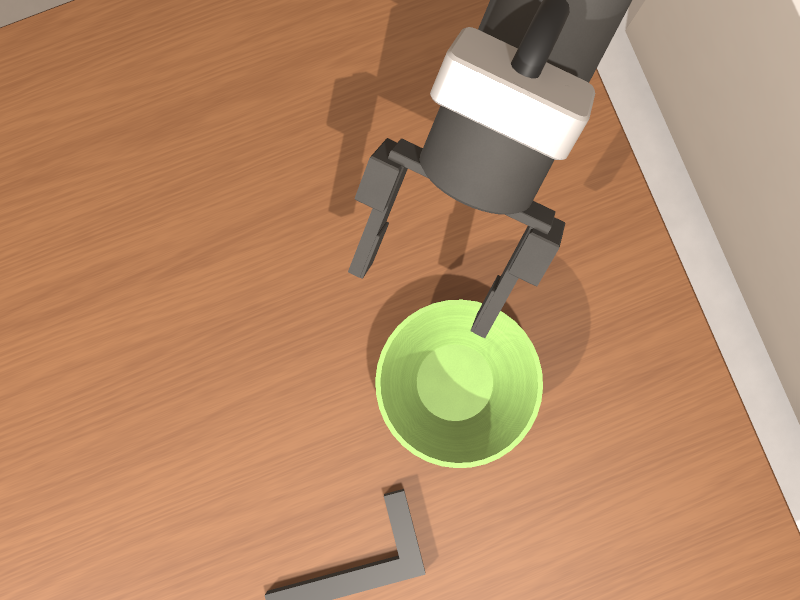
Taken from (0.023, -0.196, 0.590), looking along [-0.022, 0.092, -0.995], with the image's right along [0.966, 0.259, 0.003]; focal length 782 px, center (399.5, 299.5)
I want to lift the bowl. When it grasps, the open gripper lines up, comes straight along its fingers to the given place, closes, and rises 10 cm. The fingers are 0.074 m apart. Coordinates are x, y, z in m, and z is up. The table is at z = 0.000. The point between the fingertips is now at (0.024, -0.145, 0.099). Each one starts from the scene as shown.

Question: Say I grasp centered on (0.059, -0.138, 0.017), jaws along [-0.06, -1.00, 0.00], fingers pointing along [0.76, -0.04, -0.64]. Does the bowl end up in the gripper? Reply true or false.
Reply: false

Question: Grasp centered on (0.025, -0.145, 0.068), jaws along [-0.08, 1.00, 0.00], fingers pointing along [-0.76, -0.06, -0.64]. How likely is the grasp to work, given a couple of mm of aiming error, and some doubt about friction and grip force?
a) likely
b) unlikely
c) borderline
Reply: b

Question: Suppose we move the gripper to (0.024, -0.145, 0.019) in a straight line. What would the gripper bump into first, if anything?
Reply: The bowl

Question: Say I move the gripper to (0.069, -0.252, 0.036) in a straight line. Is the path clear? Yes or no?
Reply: No

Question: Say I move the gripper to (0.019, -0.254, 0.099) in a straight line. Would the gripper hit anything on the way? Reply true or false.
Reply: false
